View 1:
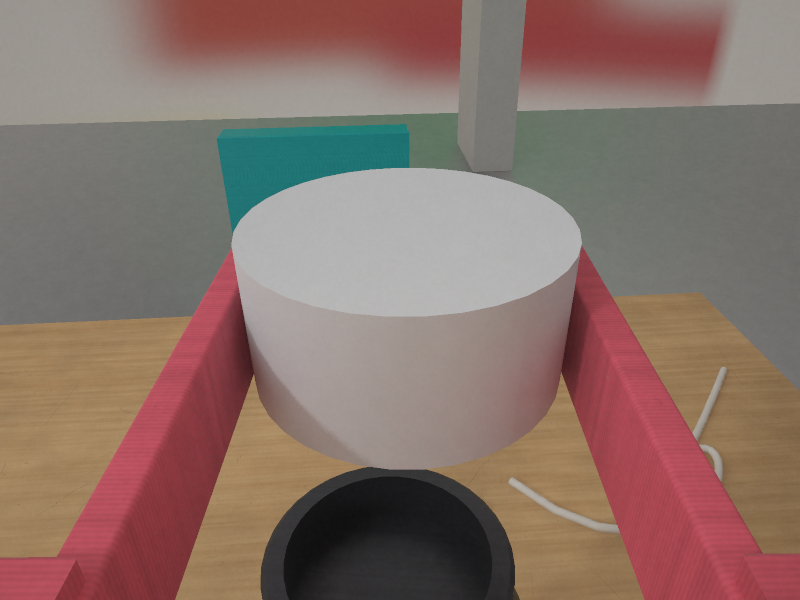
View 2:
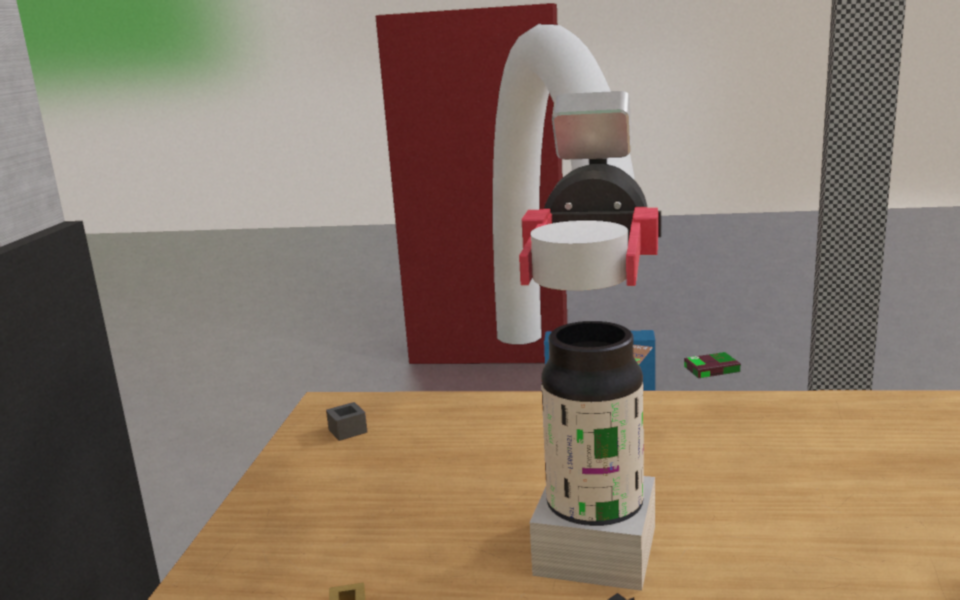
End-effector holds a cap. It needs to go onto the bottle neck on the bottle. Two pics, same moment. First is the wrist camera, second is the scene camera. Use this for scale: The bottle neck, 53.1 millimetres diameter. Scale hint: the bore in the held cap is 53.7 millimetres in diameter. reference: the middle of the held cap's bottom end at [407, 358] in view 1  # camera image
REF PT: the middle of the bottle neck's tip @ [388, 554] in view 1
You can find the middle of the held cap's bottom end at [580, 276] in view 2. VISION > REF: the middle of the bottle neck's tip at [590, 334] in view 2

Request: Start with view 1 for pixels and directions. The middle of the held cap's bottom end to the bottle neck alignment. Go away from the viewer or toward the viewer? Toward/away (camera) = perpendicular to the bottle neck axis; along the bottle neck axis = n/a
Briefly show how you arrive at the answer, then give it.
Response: View 1: lower end at [407, 358], bottle neck at [388, 554]
View 2: lower end at [580, 276], bottle neck at [590, 334]
Let g be the gap along the axis, d the offset away from view 1's camera, and s the offset to the right in view 1
s ≈ 4.6 mm
In view 1 it looks 34.5 mm out along the axis: 0.6 g + 0.8 d - 0.02 s = 34.5
In view 2 it looks 35.0 mm out along the axis: 0.93 g - 0.36 d + 0.03 s = 35.0
Solving: g = 42.0 mm, d = 11.7 mm
Answer: toward
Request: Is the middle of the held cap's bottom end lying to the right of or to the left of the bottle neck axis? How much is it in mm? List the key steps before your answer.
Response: Lower end at [407, 358], bottle neck at [388, 554]
Gap along the axis ≈ 41.9 mm
Pushed straight on, it lands at [408, 508]
Its miss has a component of 21.1 px to the right
Scale that way ≈ 4.57 px/mm
Offset = 21.1 / 4.57 = 4.6 mm
Answer: right, 4.6 mm
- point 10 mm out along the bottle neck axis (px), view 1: [386, 522]
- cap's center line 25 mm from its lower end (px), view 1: [406, 240]
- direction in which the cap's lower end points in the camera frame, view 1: [0.01, 0.85, 0.53]
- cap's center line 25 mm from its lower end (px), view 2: [578, 236]
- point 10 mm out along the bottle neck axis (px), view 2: [590, 319]
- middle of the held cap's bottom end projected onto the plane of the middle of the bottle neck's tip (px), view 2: [581, 341]
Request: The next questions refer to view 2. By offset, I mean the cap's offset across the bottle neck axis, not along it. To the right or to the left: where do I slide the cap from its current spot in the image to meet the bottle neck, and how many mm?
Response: To the right, 5.5 mm
